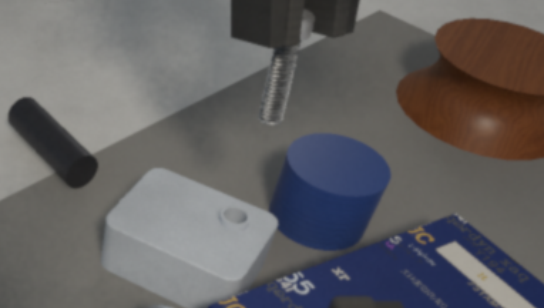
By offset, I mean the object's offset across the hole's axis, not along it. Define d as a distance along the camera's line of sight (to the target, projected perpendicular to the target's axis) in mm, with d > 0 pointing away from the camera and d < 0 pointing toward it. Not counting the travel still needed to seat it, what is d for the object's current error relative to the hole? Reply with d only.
-2.8

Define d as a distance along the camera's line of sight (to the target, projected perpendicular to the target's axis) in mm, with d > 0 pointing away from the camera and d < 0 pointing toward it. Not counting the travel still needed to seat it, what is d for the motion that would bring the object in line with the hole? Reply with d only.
2.8

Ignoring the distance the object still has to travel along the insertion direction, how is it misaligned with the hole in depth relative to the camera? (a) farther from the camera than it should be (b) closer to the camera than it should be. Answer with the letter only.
b

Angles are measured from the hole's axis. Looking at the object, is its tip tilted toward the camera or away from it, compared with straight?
toward

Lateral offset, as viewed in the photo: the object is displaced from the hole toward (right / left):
Right

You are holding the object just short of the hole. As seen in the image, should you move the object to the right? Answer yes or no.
No

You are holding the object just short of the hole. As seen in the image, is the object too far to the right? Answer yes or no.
Yes

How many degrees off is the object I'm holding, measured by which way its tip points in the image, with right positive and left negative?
4°

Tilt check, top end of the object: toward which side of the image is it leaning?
Left

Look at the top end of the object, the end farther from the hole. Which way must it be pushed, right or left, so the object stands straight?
Right
